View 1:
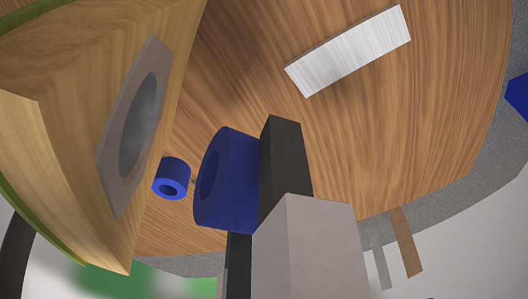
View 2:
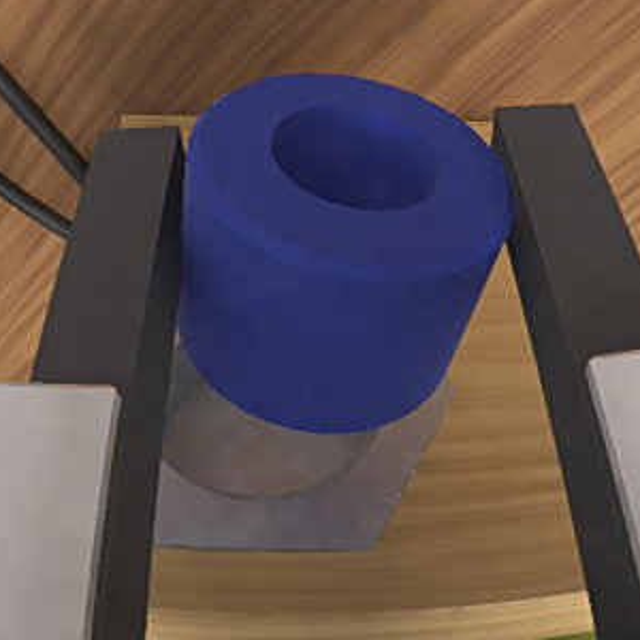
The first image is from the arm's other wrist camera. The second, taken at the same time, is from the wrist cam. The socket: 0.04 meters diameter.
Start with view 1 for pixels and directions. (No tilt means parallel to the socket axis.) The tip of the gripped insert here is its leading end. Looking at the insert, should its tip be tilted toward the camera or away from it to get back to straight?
away
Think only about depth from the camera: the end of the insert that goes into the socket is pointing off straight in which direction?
Toward the camera
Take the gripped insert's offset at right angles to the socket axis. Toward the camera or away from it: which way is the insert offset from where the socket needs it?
Away
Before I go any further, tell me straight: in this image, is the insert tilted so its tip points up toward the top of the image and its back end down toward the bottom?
Yes
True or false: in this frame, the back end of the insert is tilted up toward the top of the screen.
False
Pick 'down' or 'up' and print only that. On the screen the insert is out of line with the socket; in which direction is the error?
down
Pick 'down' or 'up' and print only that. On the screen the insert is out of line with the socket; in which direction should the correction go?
up
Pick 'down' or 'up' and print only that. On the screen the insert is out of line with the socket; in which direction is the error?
down
